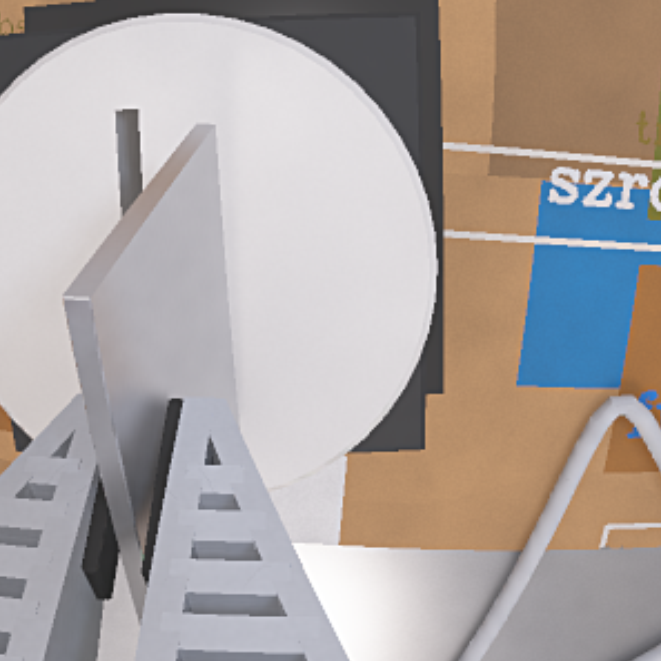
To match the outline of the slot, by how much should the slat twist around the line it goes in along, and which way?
Anticlockwise, 2°.
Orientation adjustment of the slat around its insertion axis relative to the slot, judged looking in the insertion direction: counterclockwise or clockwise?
counterclockwise
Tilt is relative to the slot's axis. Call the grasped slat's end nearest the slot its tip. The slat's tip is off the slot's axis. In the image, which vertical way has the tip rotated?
Up
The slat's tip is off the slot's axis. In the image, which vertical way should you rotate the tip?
Down
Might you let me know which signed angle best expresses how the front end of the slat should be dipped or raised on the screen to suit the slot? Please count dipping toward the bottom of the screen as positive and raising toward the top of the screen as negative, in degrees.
+16°
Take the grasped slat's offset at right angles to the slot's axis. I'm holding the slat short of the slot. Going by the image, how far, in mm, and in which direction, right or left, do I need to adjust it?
14.5 mm, left
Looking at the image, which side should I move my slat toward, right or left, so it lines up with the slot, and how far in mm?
Left, 14.5 mm
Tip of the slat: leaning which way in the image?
Right
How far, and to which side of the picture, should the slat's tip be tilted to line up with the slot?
6° to the left
